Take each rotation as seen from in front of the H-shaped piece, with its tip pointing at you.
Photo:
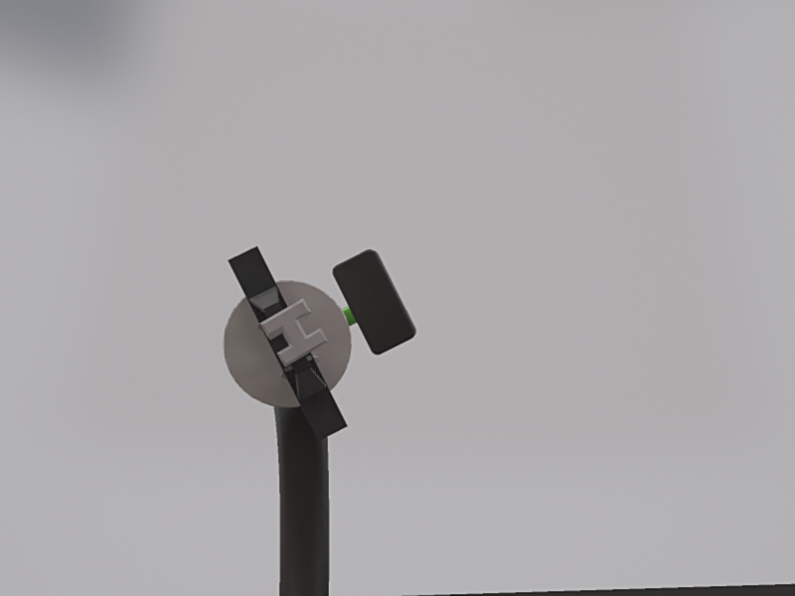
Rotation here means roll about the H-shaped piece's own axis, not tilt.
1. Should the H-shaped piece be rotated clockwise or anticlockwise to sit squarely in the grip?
clockwise
